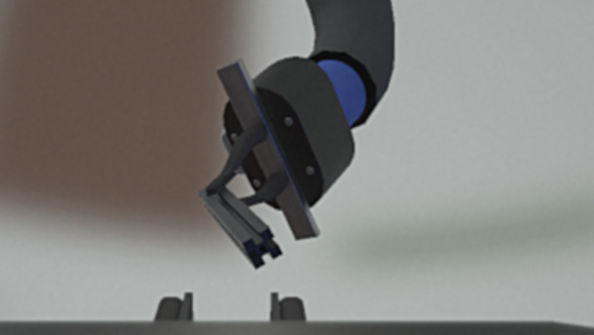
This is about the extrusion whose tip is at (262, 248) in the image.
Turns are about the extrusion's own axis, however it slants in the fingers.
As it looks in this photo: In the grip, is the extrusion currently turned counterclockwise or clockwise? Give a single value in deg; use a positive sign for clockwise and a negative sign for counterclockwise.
-1.1

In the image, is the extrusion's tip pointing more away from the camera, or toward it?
Toward
